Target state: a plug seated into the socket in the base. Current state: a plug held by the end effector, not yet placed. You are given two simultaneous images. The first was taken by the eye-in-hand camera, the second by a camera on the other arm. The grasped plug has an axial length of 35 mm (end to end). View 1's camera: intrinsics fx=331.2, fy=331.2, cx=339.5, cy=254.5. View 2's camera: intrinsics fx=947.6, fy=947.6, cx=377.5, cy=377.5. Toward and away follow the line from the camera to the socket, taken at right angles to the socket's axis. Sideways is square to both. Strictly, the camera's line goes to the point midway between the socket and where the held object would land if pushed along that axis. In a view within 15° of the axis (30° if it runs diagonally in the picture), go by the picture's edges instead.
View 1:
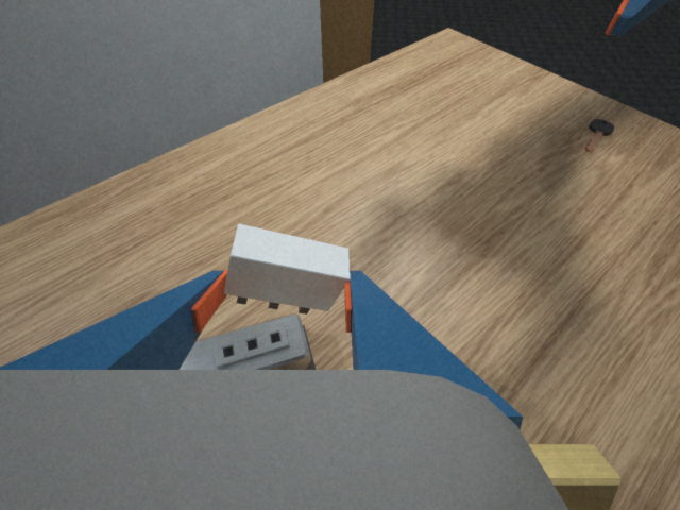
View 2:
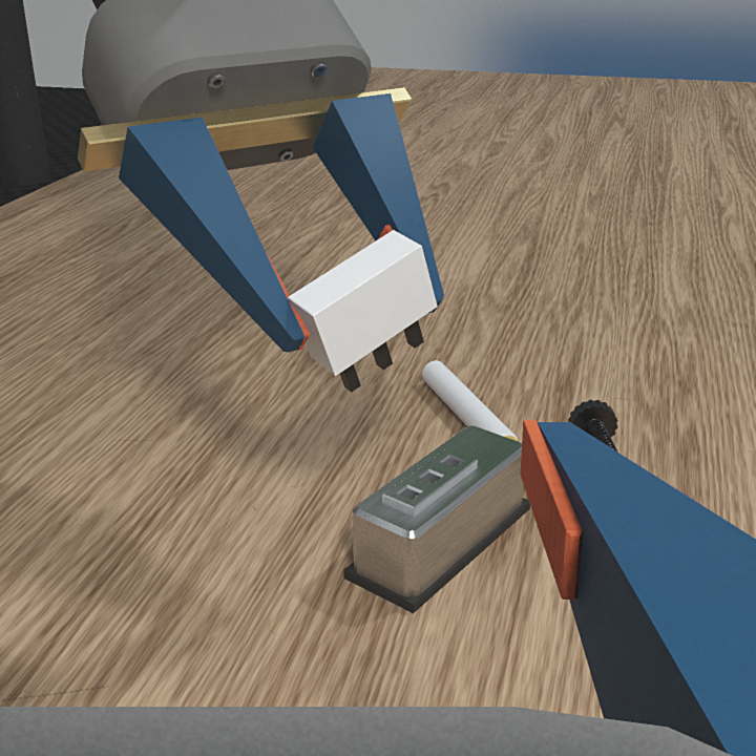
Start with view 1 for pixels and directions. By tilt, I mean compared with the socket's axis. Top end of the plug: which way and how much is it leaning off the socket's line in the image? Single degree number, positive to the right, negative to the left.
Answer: 19.6°
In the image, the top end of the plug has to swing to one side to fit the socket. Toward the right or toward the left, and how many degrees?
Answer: Toward the left, 19.6°
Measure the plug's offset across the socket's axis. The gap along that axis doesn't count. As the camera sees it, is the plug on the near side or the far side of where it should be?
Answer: the near side
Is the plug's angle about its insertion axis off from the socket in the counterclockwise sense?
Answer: No.
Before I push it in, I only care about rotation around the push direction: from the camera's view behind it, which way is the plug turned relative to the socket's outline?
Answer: Clockwise
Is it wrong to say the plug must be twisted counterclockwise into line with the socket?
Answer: No
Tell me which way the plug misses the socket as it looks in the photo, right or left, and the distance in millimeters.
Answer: Right, 15.7 millimeters
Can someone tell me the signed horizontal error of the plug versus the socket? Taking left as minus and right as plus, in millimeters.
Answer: +15.7 mm
